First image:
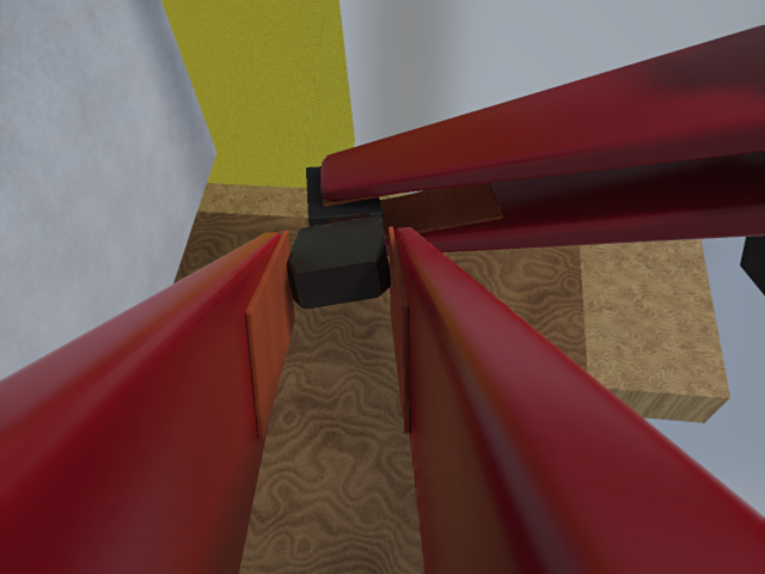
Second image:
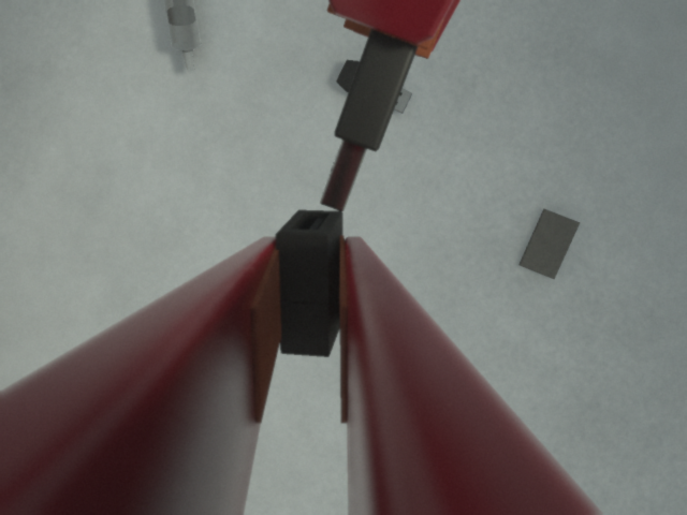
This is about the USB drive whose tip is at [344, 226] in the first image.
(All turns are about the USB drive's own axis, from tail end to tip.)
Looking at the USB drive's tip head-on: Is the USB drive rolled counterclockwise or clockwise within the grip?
clockwise
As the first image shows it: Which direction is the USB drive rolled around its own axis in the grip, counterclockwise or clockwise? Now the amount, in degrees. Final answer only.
7° counterclockwise
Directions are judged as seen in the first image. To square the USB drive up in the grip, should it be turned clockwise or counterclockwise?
clockwise
